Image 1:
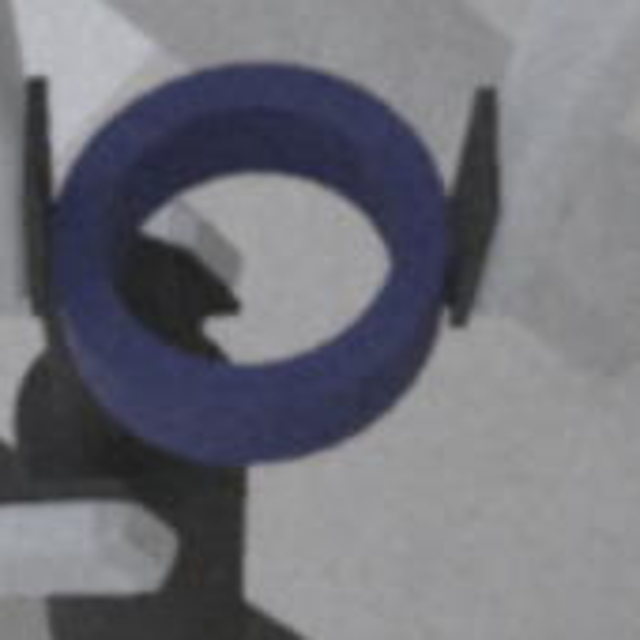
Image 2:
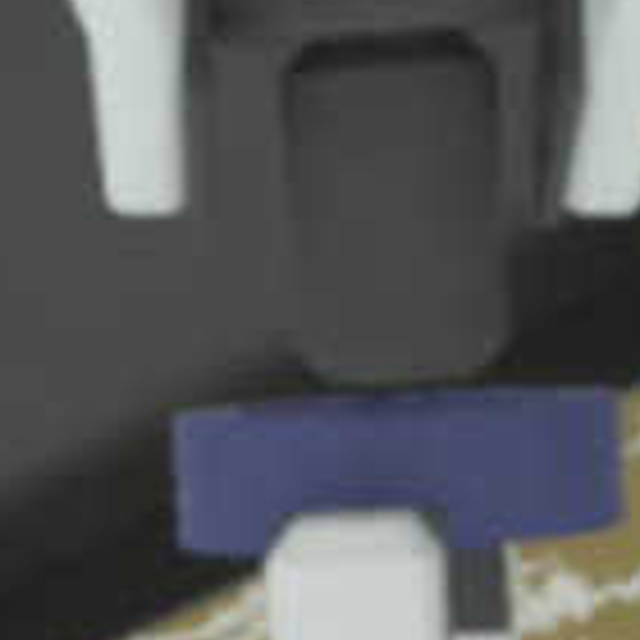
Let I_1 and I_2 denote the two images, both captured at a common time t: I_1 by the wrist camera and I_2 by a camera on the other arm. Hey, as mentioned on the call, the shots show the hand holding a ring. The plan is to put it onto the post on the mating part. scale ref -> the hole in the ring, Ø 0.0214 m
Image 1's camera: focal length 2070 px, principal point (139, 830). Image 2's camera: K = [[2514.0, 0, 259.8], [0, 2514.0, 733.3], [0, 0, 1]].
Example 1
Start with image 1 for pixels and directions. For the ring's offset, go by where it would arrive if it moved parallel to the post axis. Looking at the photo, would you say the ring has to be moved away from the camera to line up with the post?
Yes
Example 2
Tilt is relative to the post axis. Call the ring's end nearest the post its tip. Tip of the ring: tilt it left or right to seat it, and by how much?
Left by 3.8°
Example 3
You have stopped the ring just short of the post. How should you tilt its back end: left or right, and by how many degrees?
Right, 3.8°
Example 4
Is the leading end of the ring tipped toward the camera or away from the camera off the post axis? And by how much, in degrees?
0.0 degrees
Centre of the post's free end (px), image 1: (120, 287)
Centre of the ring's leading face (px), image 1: (253, 295)
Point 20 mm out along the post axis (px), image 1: (108, 130)
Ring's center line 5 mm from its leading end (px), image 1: (250, 259)
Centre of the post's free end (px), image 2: (404, 376)
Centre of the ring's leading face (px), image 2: (396, 401)
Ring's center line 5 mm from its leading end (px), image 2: (400, 478)
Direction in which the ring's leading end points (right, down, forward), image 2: [-0.06, -0.98, -0.17]
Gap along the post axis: 3 mm
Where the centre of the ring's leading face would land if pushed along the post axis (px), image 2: (394, 361)
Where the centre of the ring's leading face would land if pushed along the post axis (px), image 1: (252, 313)
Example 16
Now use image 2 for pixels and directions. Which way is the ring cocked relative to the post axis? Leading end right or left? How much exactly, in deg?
Right, 0.7 degrees
